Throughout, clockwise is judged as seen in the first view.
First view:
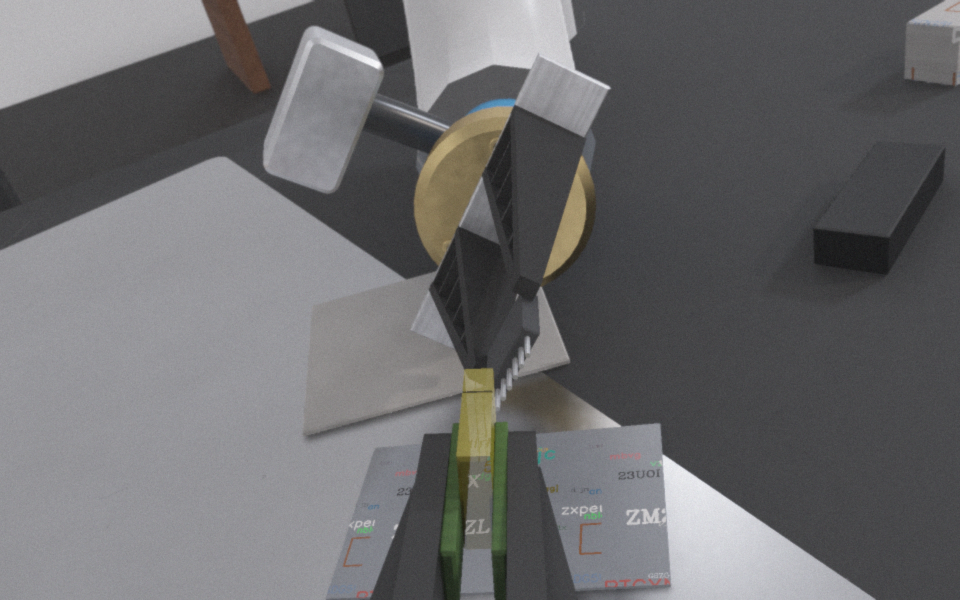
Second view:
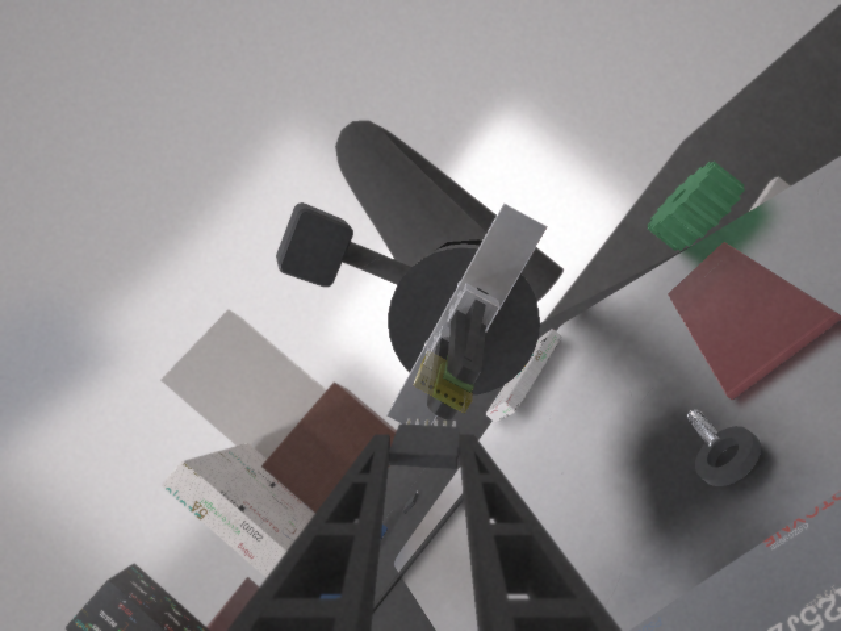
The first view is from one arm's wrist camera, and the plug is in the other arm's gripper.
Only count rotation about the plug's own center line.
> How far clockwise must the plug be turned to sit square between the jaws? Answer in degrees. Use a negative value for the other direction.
0
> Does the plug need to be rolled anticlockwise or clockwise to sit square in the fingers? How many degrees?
0 degrees
